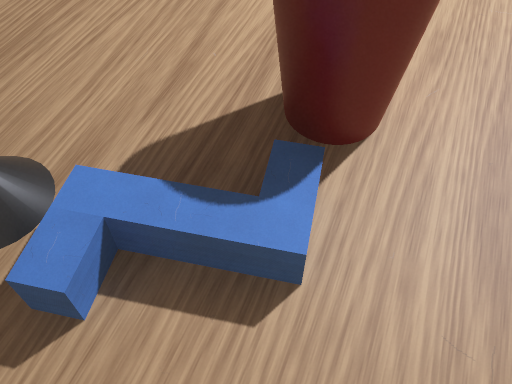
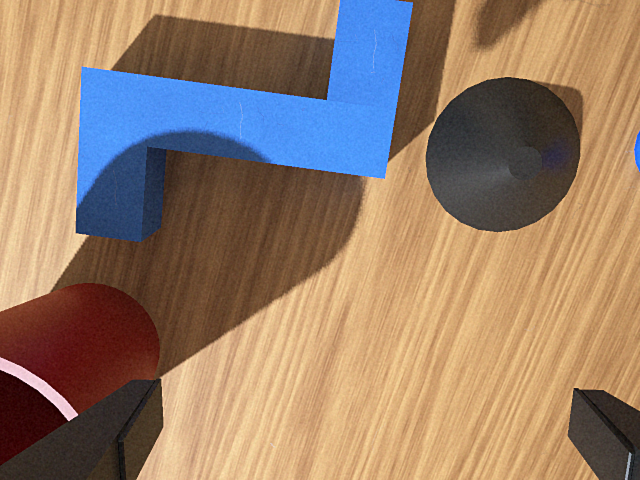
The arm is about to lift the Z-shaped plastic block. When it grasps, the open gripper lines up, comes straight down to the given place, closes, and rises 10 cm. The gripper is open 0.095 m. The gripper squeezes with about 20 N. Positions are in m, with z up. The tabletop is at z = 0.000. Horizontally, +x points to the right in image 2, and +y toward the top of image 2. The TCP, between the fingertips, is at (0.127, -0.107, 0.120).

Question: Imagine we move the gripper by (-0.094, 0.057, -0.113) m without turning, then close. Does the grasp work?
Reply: No.

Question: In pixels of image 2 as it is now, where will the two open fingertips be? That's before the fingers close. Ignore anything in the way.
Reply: (2, 132) and (236, 136)

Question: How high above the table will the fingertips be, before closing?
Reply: 0.007 m

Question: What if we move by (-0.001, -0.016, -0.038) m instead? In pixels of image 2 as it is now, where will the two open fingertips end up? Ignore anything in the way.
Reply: (196, 389) and (509, 396)

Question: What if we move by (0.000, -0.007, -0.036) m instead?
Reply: (198, 362) and (517, 369)

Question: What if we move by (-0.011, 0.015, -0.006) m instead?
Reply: (118, 333) and (517, 342)
